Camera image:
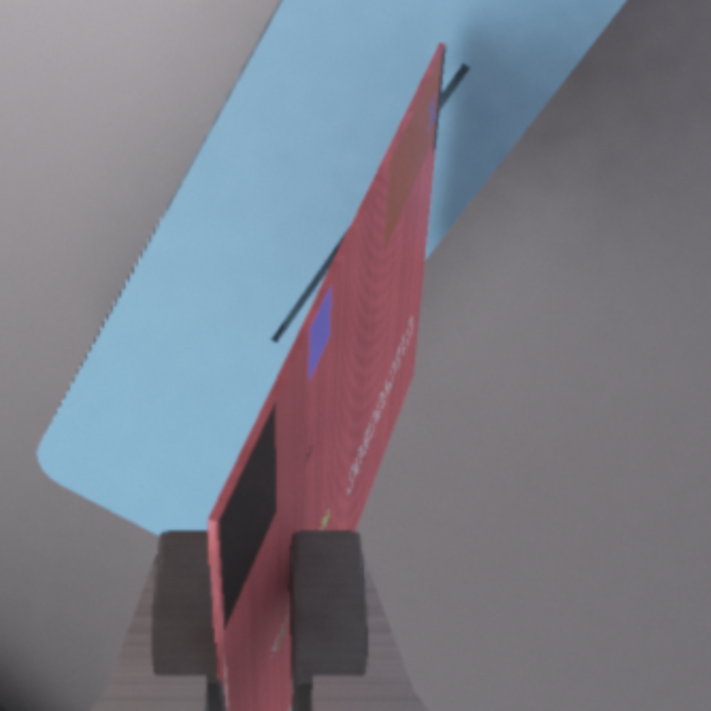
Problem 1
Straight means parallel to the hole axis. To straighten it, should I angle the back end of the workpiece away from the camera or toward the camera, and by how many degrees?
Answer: Toward the camera, 4 degrees
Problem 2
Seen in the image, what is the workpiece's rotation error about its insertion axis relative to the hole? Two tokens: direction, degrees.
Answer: anticlockwise 28
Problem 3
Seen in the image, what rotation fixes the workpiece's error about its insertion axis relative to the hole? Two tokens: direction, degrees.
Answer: clockwise 28
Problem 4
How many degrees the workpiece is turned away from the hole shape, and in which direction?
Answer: 28° counterclockwise
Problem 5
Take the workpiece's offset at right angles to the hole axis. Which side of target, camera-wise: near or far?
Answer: Near.
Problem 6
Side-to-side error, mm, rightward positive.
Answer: 9.4 mm
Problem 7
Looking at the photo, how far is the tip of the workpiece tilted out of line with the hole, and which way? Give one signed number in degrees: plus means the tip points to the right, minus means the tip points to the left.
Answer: 6°
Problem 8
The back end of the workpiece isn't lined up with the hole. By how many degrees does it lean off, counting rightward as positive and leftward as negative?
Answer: -6°
